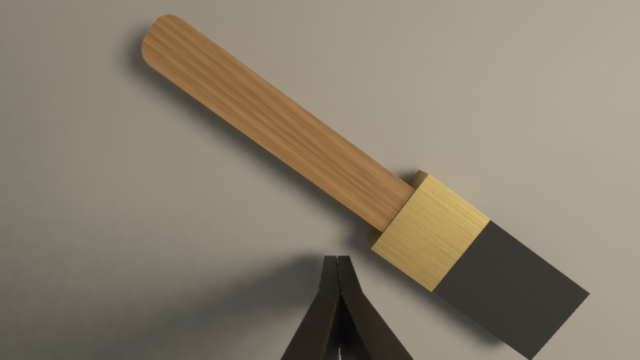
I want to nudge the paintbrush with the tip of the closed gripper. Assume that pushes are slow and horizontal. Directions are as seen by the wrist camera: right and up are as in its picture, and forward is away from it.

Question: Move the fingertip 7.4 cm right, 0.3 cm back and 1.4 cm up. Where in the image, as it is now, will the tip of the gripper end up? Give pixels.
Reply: (549, 245)

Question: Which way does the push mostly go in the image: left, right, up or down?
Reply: right

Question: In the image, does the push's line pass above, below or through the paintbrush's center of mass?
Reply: Below it

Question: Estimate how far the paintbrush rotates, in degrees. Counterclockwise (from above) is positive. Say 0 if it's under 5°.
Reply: 24

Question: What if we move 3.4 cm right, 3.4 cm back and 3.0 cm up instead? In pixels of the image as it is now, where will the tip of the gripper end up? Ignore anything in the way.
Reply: (470, 205)

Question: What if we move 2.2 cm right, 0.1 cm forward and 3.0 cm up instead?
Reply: (398, 199)
